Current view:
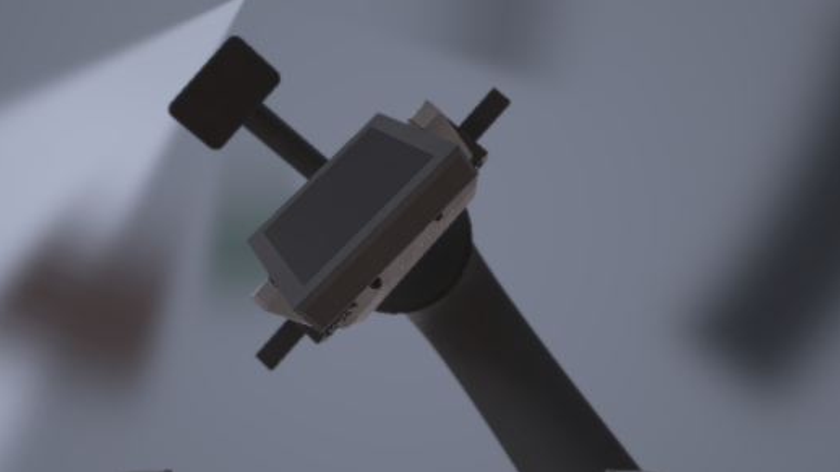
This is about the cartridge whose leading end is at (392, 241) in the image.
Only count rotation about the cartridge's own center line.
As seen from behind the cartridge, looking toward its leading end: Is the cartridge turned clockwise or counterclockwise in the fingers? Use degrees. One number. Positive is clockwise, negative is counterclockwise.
-6
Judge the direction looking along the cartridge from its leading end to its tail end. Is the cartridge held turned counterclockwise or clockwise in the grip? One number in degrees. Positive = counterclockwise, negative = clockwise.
-6
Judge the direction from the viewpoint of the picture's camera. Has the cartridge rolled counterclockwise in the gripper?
No
